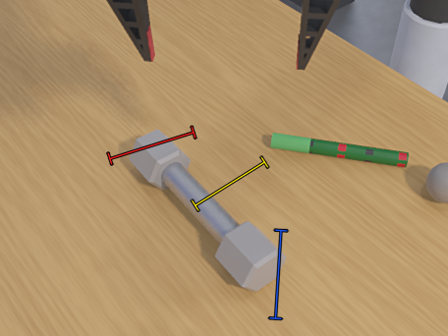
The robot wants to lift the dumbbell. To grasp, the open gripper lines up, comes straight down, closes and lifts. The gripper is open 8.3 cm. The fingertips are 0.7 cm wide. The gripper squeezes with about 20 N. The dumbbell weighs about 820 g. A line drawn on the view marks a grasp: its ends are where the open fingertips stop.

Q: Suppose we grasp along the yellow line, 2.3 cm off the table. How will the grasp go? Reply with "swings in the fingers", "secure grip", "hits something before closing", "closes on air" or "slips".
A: hits something before closing
